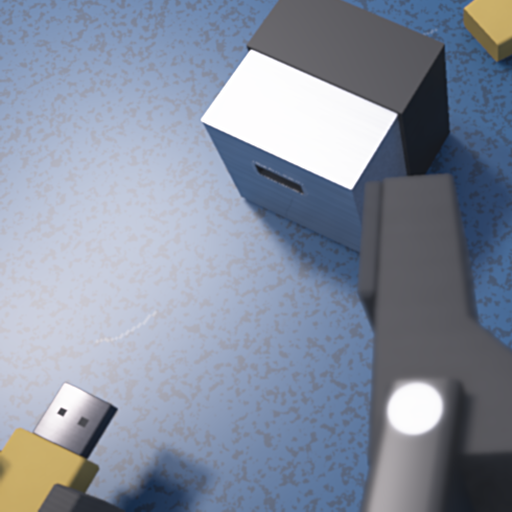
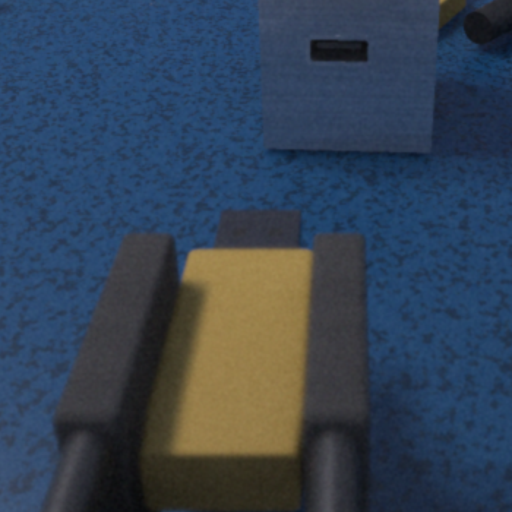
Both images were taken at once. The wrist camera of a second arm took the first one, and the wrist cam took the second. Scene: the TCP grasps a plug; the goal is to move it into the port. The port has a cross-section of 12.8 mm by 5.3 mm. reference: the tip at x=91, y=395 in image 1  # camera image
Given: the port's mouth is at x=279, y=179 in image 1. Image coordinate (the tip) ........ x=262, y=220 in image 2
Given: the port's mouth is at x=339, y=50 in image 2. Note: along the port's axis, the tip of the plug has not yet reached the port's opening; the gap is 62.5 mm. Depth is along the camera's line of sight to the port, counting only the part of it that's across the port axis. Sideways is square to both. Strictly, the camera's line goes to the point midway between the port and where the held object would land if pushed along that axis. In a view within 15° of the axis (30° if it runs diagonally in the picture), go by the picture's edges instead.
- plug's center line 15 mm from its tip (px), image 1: x=51, y=459
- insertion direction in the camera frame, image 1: [0.44, -0.82, 0.37]
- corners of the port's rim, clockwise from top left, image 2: x=310, y=39, x=368, y=40, x=367, y=62, x=310, y=61
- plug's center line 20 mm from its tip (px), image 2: x=247, y=315
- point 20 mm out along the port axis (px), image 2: x=334, y=92
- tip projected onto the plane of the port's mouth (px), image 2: x=299, y=51
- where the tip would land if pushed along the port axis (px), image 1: x=247, y=164

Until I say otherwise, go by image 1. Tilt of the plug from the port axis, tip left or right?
left

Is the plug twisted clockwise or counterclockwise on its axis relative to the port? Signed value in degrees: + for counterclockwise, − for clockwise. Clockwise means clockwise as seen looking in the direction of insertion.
0.5

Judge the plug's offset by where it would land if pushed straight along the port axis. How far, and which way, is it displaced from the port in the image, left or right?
8 mm left

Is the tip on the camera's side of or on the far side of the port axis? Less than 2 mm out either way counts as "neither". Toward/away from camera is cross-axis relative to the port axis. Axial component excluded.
far side

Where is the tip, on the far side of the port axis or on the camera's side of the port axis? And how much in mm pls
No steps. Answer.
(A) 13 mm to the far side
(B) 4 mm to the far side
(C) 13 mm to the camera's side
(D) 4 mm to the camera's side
B

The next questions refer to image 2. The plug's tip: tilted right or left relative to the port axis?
left

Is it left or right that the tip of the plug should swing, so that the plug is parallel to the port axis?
right
